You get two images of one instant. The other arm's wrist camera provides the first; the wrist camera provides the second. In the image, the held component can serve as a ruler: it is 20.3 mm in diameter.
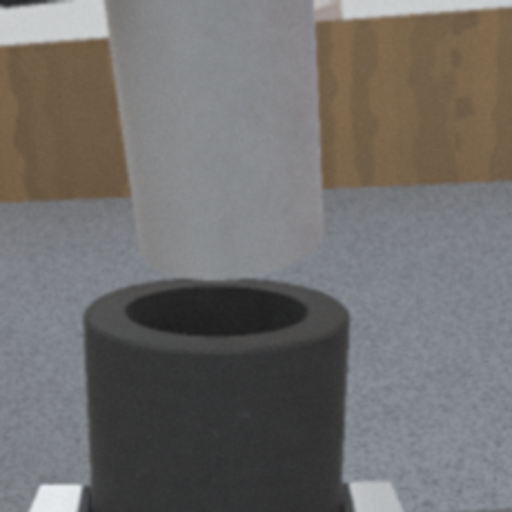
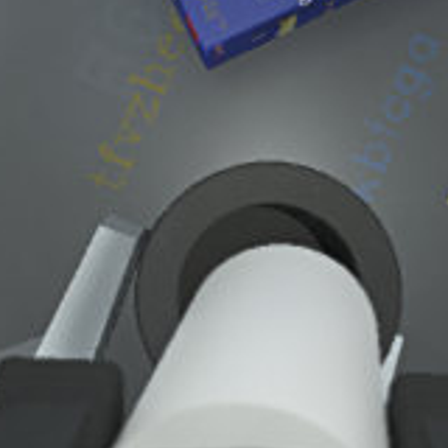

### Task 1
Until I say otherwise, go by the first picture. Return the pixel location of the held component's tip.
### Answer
[231, 235]
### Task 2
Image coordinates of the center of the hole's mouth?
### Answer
[216, 309]
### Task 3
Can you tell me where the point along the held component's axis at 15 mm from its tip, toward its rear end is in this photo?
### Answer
[218, 99]
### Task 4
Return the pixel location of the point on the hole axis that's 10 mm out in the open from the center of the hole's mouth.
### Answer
[216, 222]
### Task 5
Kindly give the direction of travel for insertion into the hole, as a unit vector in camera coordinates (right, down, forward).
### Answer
[0.00, 0.90, 0.44]
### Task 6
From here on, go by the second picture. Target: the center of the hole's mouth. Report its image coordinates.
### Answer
[270, 295]
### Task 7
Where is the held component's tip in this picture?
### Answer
[281, 338]
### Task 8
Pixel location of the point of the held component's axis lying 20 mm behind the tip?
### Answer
[268, 402]
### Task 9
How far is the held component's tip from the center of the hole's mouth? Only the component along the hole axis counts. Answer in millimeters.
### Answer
9.4 mm
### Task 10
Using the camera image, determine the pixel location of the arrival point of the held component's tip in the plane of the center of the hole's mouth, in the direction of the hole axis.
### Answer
[272, 330]
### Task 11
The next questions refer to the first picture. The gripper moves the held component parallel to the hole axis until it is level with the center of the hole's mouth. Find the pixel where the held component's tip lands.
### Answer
[230, 318]
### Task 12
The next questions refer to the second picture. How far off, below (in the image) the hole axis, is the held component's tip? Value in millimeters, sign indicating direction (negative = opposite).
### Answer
+3.9
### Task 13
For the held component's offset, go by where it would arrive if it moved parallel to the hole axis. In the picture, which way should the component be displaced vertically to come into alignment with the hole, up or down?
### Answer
Up
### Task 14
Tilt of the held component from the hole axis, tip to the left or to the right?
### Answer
Right
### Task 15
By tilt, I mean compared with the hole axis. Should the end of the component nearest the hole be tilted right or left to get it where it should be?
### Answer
left
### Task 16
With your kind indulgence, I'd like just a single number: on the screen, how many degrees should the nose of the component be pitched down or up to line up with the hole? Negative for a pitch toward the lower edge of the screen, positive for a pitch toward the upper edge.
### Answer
-11°
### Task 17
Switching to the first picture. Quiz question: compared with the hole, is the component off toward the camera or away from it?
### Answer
Toward it
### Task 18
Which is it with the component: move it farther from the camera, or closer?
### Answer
Move it farther from the camera, 3.6 mm.
